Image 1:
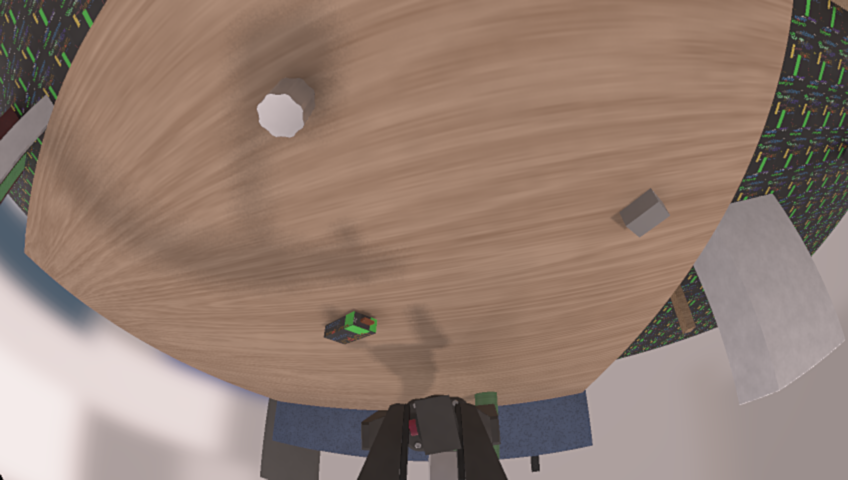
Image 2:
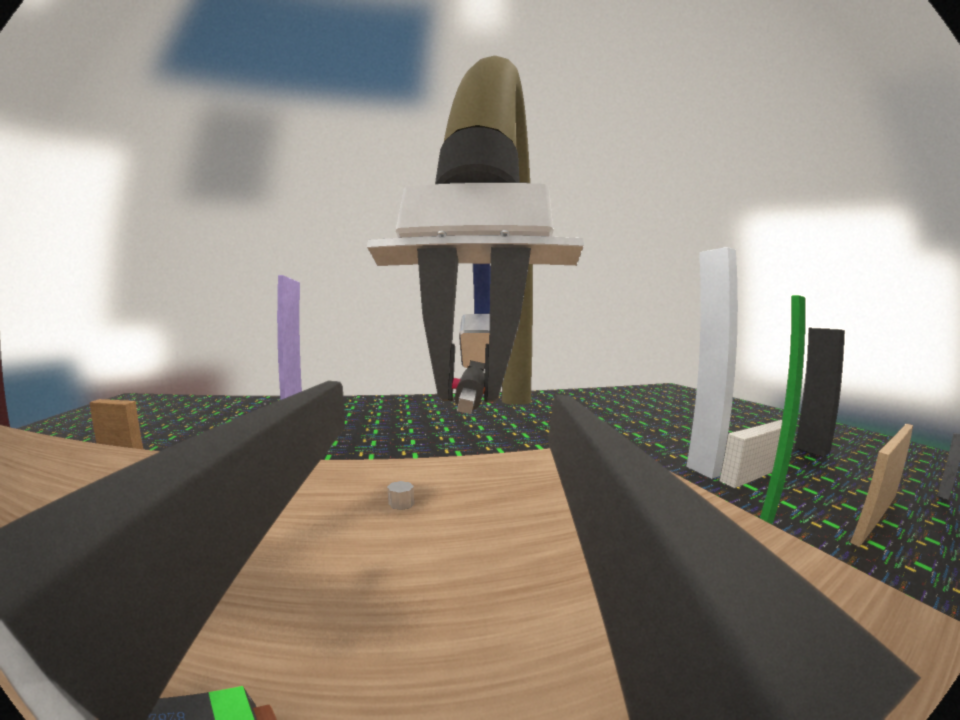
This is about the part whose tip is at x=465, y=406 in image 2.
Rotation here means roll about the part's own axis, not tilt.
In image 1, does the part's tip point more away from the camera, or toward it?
away
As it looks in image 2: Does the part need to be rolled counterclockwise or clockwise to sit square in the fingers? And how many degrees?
counterclockwise, 11°
